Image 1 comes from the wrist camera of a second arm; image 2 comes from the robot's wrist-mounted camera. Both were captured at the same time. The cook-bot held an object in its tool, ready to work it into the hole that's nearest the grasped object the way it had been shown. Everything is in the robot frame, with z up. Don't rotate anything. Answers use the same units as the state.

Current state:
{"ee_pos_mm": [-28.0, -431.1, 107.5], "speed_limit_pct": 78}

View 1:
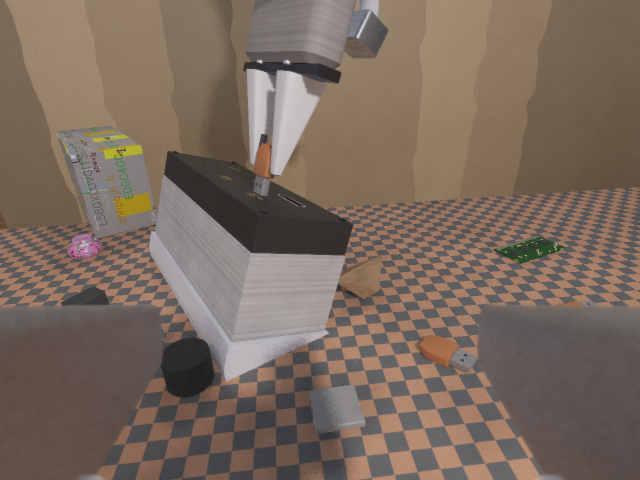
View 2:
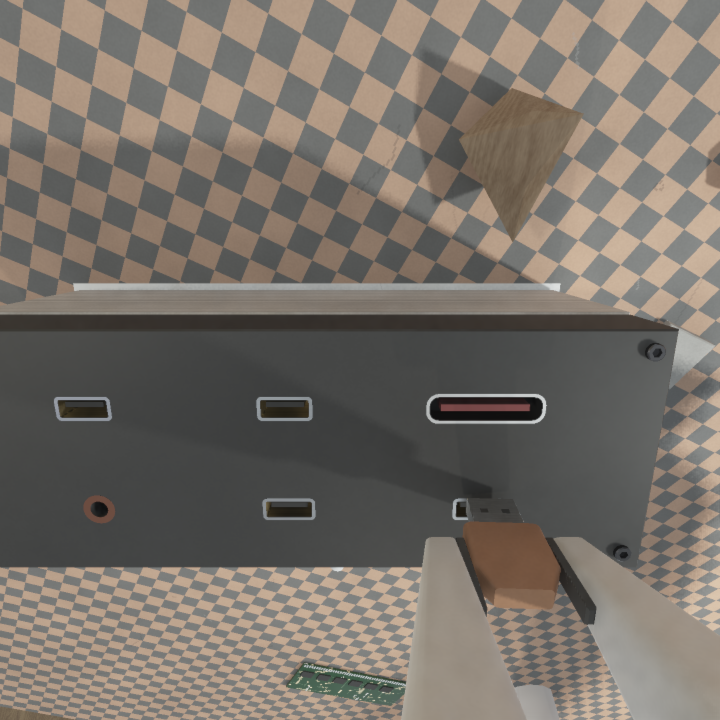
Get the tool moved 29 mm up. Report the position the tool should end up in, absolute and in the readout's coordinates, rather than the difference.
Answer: [-28.0, -431.1, 136.5]
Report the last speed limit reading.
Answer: 78%
